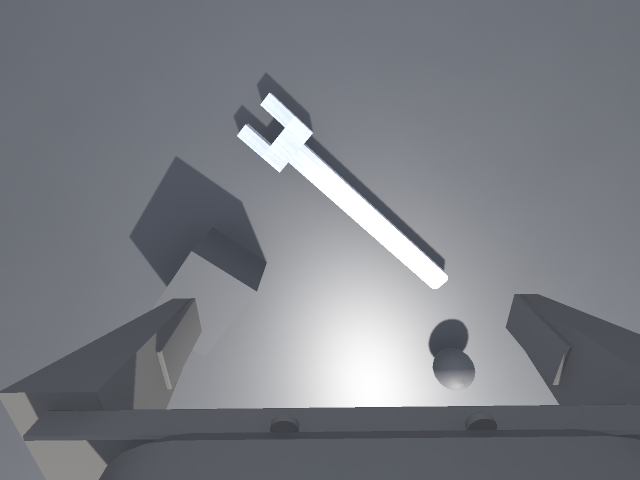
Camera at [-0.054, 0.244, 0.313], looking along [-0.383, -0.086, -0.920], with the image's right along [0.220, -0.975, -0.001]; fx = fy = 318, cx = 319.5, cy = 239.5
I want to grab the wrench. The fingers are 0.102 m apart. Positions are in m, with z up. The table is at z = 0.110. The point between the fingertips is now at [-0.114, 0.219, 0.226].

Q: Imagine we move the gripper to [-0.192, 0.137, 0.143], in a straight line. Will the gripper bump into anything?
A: No.

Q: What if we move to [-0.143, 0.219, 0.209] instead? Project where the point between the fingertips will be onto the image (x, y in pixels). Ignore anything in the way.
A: [331, 345]

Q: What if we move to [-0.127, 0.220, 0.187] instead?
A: [335, 283]

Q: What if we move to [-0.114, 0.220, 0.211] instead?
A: [347, 287]

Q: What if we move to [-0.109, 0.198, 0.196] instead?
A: [400, 268]
